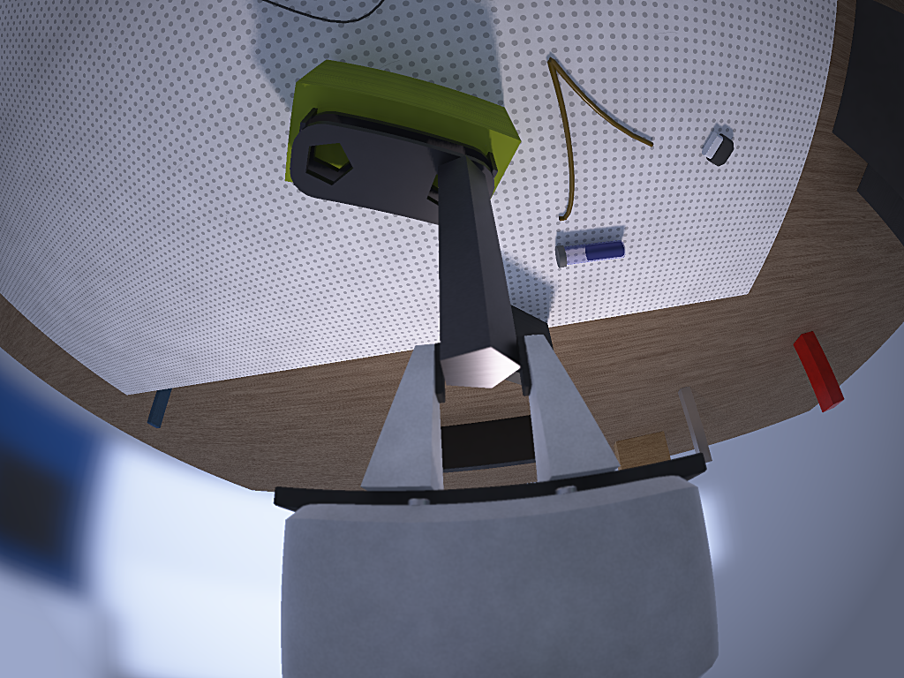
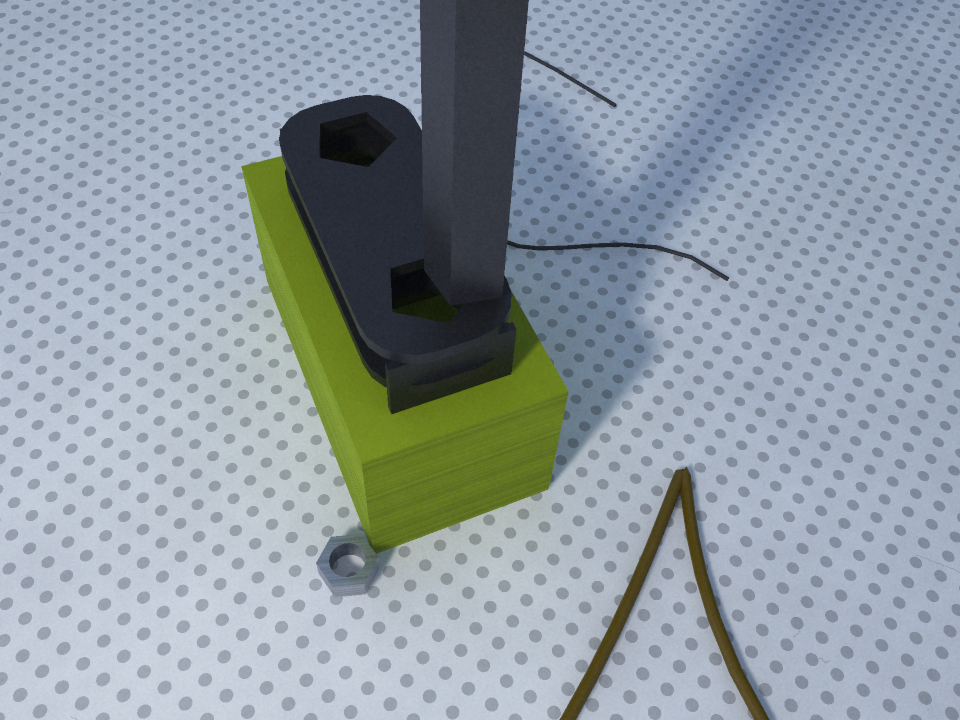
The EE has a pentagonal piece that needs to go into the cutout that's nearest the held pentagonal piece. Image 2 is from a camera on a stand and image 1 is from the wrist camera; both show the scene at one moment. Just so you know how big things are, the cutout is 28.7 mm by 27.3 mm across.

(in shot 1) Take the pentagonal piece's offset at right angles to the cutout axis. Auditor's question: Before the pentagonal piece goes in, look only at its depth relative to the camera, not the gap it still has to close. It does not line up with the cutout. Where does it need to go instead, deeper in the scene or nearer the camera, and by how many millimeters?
Deeper in the scene, 11.3 mm
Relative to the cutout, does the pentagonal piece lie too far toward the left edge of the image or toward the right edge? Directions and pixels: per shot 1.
It lies too far toward the right edge.
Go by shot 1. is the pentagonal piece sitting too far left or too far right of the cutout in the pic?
too far right
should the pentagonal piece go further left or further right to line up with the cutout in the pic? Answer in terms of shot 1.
further left
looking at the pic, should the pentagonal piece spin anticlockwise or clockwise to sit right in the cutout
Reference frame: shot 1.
clockwise
